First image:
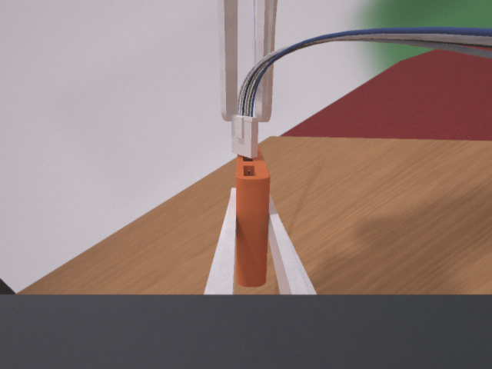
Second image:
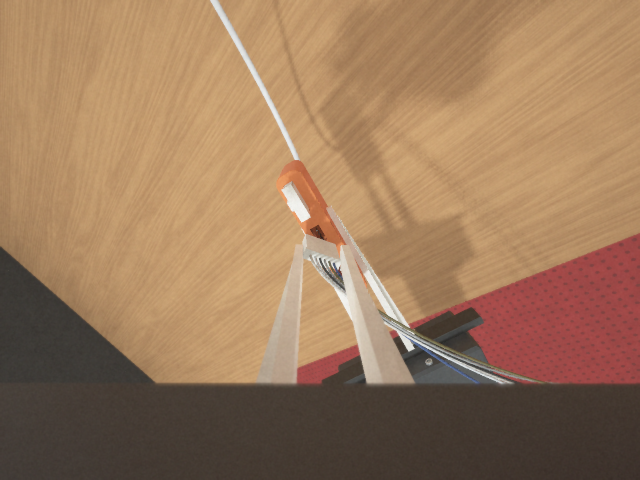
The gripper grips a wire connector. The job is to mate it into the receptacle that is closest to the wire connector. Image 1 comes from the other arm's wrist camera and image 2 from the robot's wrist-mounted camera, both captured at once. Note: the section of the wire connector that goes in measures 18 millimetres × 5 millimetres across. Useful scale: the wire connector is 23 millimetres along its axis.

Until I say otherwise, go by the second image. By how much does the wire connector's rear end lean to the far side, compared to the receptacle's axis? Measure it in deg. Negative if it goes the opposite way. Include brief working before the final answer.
Leading end at [318, 242]
20 mm back along its center line: [321, 257]
If it were straight, that would be at [320, 255]
The difference has a component of 2.0 px to the far side
At about 1.84 px/mm, that's 2.0 / 1.84 = 1.1 mm
Its rear end leans asin(1.1 / 20) = 3° that way, so its leading end points to the near side
Answer: 3
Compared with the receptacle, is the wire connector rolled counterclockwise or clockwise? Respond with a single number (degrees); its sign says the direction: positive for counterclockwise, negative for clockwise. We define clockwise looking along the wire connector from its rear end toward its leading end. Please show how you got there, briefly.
Across its leading end, its midline runs from [304, 237] to [333, 247]
Matched to the receptacle, that would run from [310, 229] to [326, 255]
So it's rolled about 38° counterclockwise
Answer: 38
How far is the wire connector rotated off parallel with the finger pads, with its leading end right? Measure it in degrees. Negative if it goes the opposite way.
-3
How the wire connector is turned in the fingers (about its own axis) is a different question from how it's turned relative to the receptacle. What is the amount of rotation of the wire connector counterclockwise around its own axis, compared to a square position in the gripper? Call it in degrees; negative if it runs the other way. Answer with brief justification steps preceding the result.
Across its leading end, its midline runs from [304, 237] to [333, 247]
Square in the fingers, that would run from [302, 242] to [334, 242]
So it's rolled about 21° clockwise
Answer: -21
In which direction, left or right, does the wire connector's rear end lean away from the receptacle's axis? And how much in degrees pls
Right, 1°
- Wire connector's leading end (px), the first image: [244, 154]
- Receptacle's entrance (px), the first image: [247, 157]
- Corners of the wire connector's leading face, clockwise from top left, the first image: [231, 152], [238, 151], [257, 157], [250, 158]
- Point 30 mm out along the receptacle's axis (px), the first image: [248, 104]
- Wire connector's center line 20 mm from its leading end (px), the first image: [244, 120]
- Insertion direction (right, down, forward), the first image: [0.00, 0.95, 0.32]
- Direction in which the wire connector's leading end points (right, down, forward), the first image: [0.00, 0.93, 0.38]
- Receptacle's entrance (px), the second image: [322, 240]
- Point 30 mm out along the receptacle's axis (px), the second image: [325, 260]
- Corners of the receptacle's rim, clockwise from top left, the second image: [309, 229], [318, 224], [334, 251], [326, 256]
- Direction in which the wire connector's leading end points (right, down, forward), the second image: [-0.06, -0.37, 0.93]
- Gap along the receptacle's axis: 1.7 mm
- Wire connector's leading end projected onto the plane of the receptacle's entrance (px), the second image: [318, 241]
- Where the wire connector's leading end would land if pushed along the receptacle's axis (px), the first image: [244, 157]
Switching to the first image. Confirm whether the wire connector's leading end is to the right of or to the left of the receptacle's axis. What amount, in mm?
Left, 2.1 mm
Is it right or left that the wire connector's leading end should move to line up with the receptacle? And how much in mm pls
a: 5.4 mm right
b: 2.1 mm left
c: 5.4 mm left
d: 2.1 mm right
d
